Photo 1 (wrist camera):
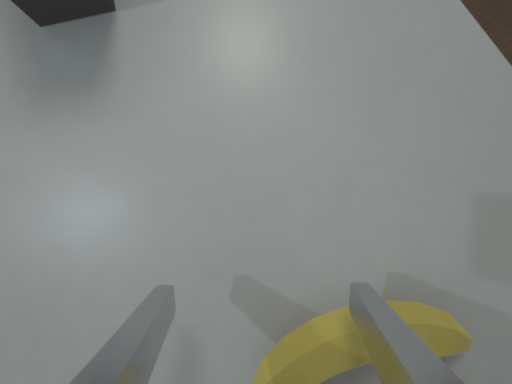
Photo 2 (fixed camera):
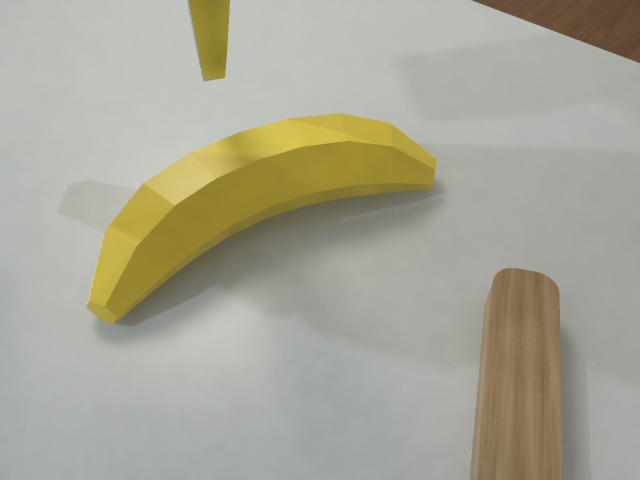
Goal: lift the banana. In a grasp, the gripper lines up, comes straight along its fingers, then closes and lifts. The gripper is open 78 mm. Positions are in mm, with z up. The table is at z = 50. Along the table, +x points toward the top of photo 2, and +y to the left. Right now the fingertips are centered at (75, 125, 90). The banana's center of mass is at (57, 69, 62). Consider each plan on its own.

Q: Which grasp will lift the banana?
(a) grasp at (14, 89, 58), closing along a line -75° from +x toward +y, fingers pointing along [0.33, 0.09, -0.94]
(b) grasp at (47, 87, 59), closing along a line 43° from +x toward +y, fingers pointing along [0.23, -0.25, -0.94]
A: (b)
